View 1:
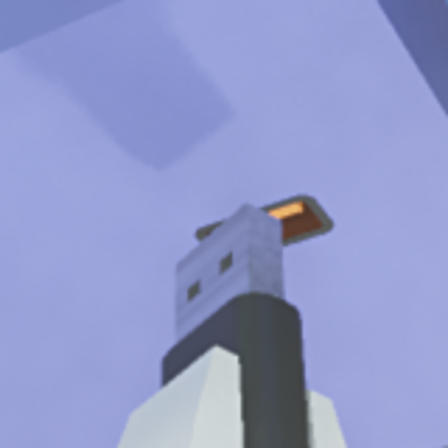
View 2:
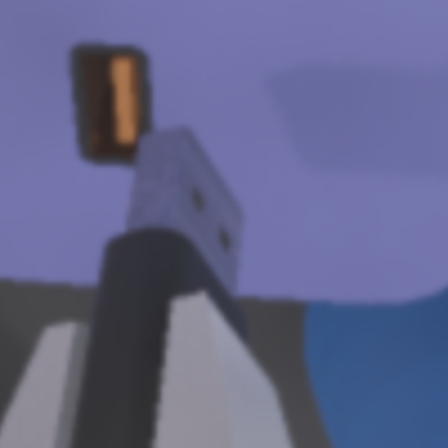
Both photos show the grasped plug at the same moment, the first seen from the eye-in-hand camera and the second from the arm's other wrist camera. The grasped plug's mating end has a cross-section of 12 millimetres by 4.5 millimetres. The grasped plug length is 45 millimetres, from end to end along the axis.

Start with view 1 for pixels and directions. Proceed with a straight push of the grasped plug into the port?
No. Tilt the grasped plug's rear end 3° left and 2° farther from the camera, pivoting on its tip. Turn it 23° clockwise, as seen from its rear end. Move the grasped plug 3.8 mm right and 7.2 mm farther from the camera. Then guide it straight in.
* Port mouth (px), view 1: (264, 230)
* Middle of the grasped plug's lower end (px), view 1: (227, 241)
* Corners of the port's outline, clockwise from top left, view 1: (203, 233), (304, 200), (325, 226), (225, 258)
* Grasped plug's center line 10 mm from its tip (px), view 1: (229, 320)
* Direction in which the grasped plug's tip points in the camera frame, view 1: [-0.03, -0.79, 0.61]
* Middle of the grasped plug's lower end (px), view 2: (193, 173)
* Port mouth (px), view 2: (112, 107)
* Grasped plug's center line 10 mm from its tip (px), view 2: (181, 266)
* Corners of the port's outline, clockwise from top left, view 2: (80, 52), (136, 55), (143, 159), (90, 155)
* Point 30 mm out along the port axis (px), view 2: (54, 373)
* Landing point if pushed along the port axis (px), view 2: (203, 115)
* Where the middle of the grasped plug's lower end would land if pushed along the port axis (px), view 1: (229, 186)
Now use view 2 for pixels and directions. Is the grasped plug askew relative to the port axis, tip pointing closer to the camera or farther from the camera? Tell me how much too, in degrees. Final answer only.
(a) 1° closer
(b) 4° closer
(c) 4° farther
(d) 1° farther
b
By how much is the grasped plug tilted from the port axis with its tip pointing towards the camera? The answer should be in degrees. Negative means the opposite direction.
4
